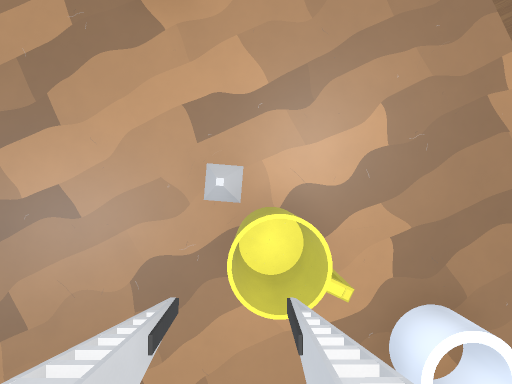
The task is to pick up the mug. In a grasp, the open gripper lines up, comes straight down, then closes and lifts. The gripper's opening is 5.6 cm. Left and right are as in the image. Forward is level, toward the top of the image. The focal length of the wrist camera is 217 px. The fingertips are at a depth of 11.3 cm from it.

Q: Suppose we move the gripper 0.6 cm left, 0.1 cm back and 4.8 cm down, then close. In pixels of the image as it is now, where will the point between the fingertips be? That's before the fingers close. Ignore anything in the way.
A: (230, 273)

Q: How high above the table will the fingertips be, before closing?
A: 9.0 cm

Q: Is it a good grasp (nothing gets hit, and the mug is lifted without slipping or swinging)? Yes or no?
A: No

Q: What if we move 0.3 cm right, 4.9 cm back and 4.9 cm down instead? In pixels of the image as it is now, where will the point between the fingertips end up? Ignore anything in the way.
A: (243, 337)

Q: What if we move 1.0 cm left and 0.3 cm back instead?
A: (213, 311)

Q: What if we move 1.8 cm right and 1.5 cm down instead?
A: (265, 291)

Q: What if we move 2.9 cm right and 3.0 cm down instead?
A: (280, 281)

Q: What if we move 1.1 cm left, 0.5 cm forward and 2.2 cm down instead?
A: (218, 279)

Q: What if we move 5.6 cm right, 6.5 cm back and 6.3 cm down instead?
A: (309, 344)
